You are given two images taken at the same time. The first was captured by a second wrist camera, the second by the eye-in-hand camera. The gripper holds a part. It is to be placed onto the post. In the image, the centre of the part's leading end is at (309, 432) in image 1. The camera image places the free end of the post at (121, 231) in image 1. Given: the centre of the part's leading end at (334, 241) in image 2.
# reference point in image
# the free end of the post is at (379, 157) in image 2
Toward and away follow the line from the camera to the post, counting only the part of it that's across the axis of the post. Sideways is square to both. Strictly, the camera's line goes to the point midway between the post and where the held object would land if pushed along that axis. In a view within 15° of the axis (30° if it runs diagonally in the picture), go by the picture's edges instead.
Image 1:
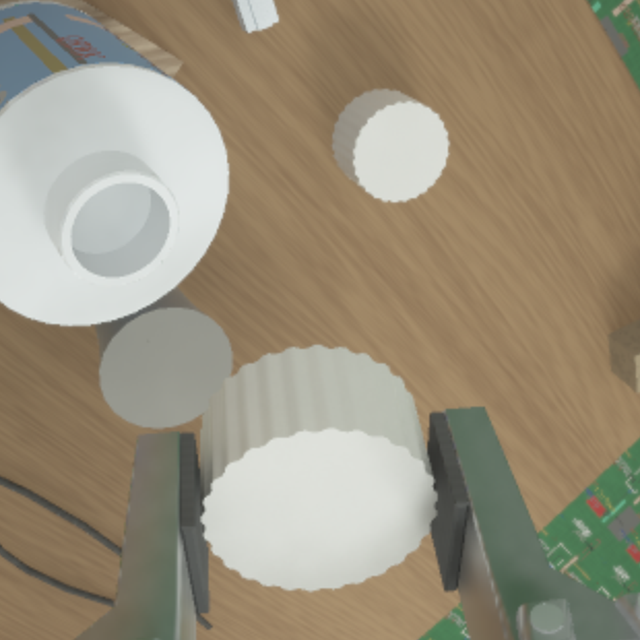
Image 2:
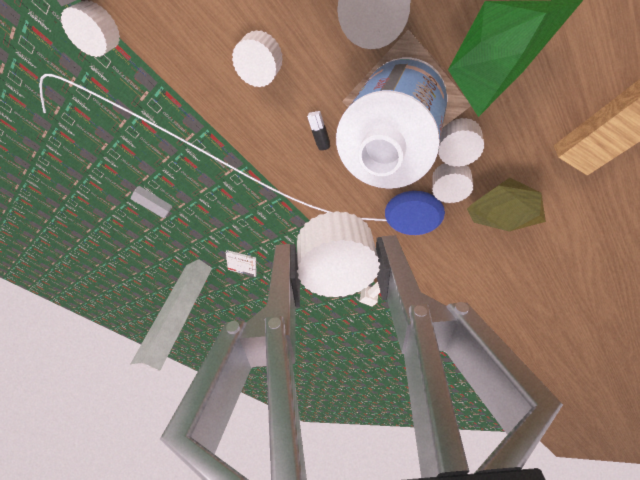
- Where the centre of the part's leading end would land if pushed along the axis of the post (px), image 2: (373, 157)
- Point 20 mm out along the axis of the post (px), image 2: (373, 172)
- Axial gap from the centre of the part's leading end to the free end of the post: 0.0878 m
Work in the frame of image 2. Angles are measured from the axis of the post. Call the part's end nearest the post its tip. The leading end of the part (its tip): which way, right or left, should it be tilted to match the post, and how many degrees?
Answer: Right, 21°
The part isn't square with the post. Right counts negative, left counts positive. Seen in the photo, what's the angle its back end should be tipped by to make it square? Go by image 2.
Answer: 21°
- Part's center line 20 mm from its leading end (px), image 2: (338, 270)
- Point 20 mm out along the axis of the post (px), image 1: (149, 267)
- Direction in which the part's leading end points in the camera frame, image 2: [-0.06, -0.66, 0.74]
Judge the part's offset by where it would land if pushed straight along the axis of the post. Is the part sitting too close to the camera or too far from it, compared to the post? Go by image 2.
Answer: Too far
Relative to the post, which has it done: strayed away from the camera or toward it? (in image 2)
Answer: away
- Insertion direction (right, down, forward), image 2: [0.33, -0.65, 0.68]
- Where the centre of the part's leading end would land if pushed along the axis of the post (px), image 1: (137, 222)
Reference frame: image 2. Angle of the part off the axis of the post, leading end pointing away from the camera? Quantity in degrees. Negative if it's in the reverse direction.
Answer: 8
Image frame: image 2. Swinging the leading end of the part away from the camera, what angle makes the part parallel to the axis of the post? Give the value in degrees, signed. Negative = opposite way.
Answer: -8
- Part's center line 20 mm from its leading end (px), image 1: (320, 516)
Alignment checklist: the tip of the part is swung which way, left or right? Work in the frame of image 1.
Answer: right
